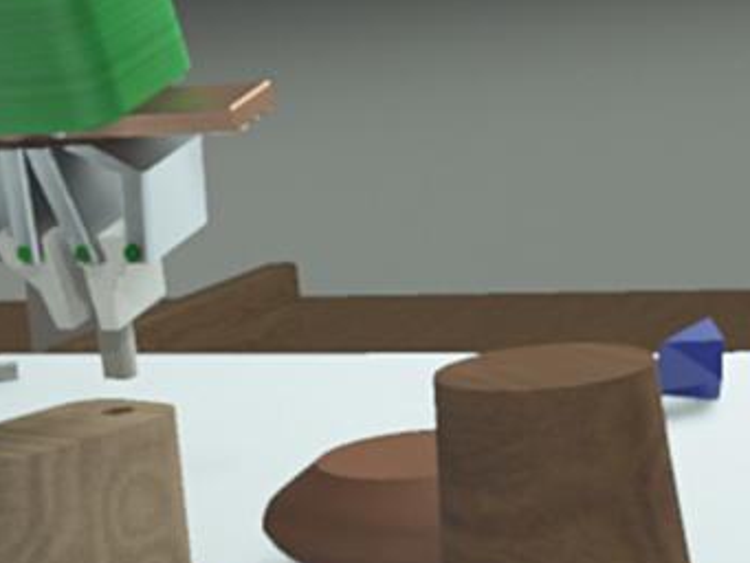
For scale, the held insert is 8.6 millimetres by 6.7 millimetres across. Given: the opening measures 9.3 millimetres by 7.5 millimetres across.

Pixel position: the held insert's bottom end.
(121, 377)

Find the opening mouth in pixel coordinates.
(113, 411)

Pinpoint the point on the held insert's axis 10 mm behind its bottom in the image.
(115, 336)

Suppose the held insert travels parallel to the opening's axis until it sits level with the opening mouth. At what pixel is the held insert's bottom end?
(124, 408)

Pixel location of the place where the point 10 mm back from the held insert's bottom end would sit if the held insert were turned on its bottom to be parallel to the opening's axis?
(116, 335)

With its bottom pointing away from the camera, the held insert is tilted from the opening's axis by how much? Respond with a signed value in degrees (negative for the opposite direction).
4

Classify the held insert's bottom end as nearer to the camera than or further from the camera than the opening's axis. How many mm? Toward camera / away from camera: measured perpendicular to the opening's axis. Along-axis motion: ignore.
Unclear from this view: probably between 1.0 mm nearer and 11.0 mm further. A closer look or another angle would help.

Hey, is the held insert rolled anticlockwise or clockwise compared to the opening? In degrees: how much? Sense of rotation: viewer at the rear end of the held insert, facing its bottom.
Hard to tell from this view: somewhere between 5° clockwise and 25° anticlockwise. A closer look or another angle would help.

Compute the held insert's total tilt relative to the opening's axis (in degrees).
4
